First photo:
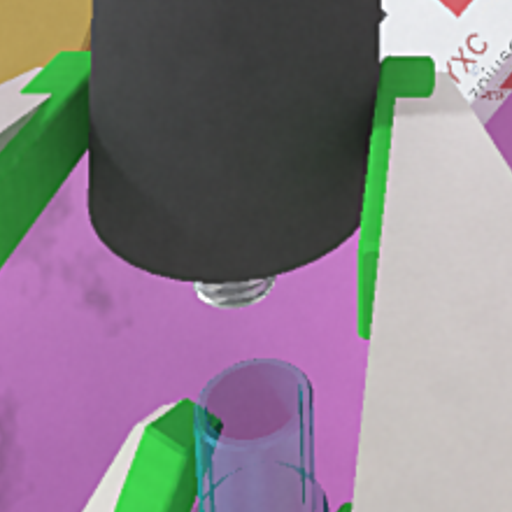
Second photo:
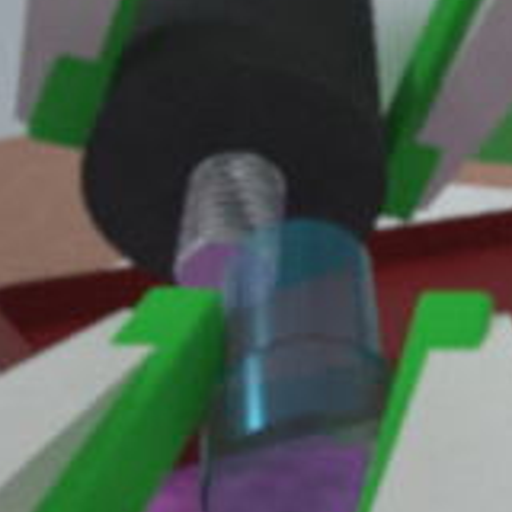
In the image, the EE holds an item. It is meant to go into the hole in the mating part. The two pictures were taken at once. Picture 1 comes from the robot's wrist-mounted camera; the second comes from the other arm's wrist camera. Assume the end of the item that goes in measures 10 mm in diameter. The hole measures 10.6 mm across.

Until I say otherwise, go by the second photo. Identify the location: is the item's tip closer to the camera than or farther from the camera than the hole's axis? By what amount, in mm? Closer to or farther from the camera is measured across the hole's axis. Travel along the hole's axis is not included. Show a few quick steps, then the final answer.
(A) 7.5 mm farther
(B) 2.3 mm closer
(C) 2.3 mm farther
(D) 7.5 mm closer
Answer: The second photo: tip at [226, 276], hole at [297, 271]
The first photo: tip at [235, 279], hole at [254, 399]
Let g be the gap along the axis, d the offset away from the second photo's camera, and s the offset to the right in the second photo
s ≈ -6.5 mm
In the second photo it looks 0.2 mm out along the axis: 0.67 g - 0.74 d - 0.03 s = 0.2
In the first photo it looks 12.6 mm out along the axis: 0.73 g + 0.57 d - 0.36 s = 12.6
Solving: g = 8.2 mm, d = 7.5 mm
So: A
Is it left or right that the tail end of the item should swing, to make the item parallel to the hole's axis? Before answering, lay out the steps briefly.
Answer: Tip at [226, 276]
30 mm back along its center line: [249, 95]
If it were straight, that would be at [227, 102]
The difference has a component of 22.4 px right
At about 8.8 px/mm, that's 22.4 / 8.8 = 2.5 mm
Its tail end leans asin(2.5 / 30) = 5° that way, so its tip points left
So: Left
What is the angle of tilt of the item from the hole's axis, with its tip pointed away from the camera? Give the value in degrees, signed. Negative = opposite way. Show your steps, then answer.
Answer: Tip at [226, 276]
30 mm back along its center line: [249, 95]
If it were straight, that would be at [227, 102]
The difference has a component of 7.1 px closer to the camera
At about 6.98 px/mm, that's 7.1 / 6.98 = 1.0 mm
Its tail end leans asin(1.0 / 30) = 2° that way, so its tip points farther from the camera
So: 2
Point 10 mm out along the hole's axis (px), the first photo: [251, 321]
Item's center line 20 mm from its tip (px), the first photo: [238, 132]
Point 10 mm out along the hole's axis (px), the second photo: [292, 201]
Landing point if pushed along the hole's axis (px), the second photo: [225, 337]
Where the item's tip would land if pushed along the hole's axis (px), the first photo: [238, 339]
